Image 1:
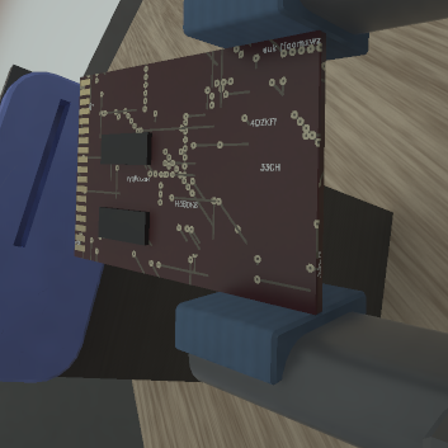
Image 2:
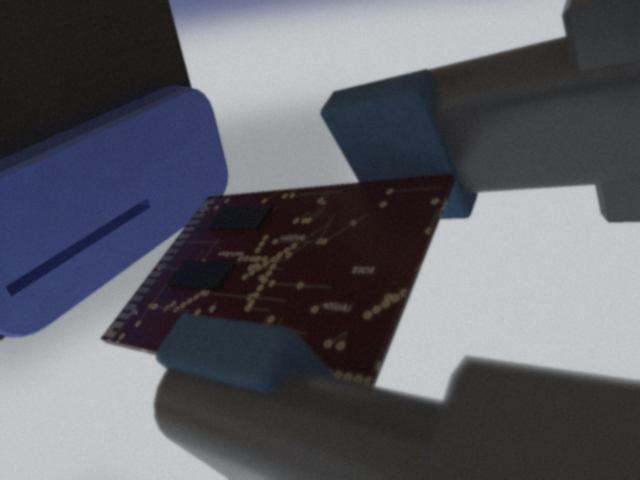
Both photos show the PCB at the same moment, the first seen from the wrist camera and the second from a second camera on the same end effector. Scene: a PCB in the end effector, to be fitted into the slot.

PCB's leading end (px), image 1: [80, 166]
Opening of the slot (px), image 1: [43, 170]
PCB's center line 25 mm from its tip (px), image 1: [158, 167]
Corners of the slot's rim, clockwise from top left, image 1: [60, 98], [71, 102], [24, 247], [13, 245]
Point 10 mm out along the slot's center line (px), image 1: [53, 168]
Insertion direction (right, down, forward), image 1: [-0.60, 0.08, 0.79]
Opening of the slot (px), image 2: [86, 242]
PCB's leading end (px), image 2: [161, 263]
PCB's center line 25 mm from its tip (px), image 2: [245, 266]
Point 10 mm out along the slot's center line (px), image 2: [114, 251]
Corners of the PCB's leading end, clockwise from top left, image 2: [207, 196], [211, 201], [105, 343], [99, 338]
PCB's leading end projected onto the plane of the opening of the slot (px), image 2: [84, 236]
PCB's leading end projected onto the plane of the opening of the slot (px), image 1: [49, 172]

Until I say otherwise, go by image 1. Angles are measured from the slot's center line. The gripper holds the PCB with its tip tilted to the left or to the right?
The tip is tilted to the left.

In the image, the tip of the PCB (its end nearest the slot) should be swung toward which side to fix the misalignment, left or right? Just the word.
right

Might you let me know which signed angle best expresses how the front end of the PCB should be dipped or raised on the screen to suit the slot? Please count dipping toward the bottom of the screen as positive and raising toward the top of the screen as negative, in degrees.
+3°

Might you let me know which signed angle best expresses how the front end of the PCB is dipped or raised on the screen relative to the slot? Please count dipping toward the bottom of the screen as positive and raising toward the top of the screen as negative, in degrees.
-3°

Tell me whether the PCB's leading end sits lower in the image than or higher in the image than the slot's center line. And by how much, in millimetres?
0.4 mm lower

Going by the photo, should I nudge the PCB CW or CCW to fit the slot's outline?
Nudge it 16° CW.

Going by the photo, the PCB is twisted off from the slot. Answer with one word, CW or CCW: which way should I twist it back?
CW
